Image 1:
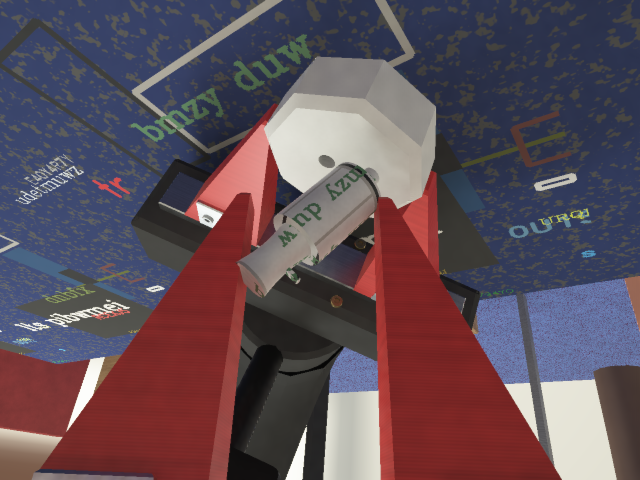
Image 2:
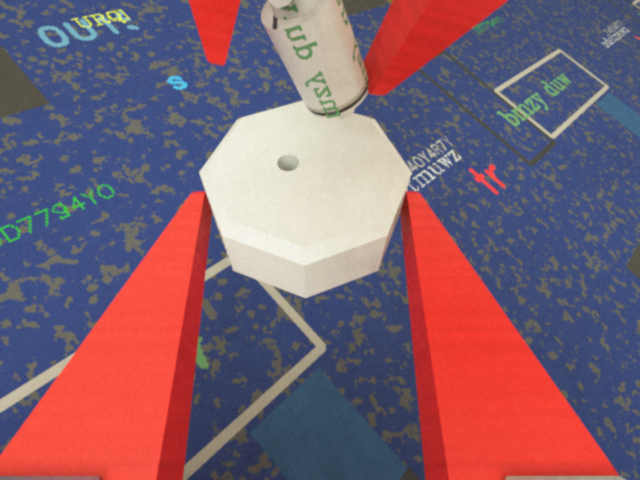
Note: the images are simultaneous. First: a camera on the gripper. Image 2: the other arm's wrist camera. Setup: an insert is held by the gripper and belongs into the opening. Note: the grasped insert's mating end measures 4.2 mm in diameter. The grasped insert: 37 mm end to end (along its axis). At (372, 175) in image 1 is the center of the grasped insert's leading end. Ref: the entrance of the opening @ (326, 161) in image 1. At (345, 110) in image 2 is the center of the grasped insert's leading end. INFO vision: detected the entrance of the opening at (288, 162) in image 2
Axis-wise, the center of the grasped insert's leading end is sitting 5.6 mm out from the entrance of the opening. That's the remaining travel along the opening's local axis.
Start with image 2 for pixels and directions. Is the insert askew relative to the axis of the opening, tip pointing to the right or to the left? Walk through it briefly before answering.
Tip at (345, 110)
20 mm back along its center line: (307, 24)
If it were straight, that would be at (352, 15)
The difference has a component of 44.8 px to the left
At about 6.1 px/mm, that's 44.8 / 6.1 = 7.3 mm
Its back end leans asin(7.3 / 20) = 21° that way, so its tip points to the right
=> Right

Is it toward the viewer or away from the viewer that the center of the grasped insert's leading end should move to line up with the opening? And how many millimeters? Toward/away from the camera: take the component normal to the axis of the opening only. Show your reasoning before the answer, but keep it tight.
Image 2: tip at (345, 110), opening at (288, 162)
Image 1: tip at (372, 175), opening at (326, 161)
Let g be the gap along the axis, d the offset away from image 2's camera, and s the offset to the right in image 2
s ≈ 11.3 mm
In image 2 it looks 9.6 mm out along the axis: 0.67 g + 0.74 d - 0.07 s = 9.6
In image 1 it looks -1.9 mm out along the axis: 0.78 g - 0.62 d - 0.06 s = -1.9
Solving: g = 5.6 mm, d = 9.0 mm
=> Toward, 9.0 mm

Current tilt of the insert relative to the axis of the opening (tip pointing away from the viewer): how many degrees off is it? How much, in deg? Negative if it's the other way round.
+2

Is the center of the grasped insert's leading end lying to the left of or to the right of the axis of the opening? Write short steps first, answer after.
Tip at (345, 110), opening at (288, 162)
Gap along the axis ≈ 5.6 mm
Pushed straight in, it lands at (343, 131)
Its miss has a component of 55.0 px to the right
Scale that way ≈ 4.85 px/mm
Offset = 55.0 / 4.85 = 11.3 mm
=> Right
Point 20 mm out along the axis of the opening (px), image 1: (295, 223)
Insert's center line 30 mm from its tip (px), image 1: (275, 257)
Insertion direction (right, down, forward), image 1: [0.37, -0.79, 0.49]
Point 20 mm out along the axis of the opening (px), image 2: (282, 79)
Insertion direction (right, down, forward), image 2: [0.00, 0.54, 0.84]
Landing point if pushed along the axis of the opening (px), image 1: (379, 157)

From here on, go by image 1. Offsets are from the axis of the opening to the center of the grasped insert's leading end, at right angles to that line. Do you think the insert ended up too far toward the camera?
Yes

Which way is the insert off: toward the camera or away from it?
Toward the camera, 9.3 mm.
